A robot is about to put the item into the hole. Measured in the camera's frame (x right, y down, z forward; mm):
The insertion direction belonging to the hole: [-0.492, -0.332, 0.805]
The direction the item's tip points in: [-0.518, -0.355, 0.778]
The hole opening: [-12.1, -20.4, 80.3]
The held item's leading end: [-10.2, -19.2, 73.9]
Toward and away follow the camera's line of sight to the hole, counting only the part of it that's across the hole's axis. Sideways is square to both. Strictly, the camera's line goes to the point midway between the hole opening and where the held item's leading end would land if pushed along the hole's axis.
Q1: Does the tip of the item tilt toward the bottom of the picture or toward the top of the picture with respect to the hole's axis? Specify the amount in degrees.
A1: Up, 1 degree
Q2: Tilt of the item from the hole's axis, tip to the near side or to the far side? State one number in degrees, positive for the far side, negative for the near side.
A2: -2
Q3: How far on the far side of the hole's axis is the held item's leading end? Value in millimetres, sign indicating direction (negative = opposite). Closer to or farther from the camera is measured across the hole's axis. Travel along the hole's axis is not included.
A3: -1.8
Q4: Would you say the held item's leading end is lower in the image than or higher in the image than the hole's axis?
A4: Higher
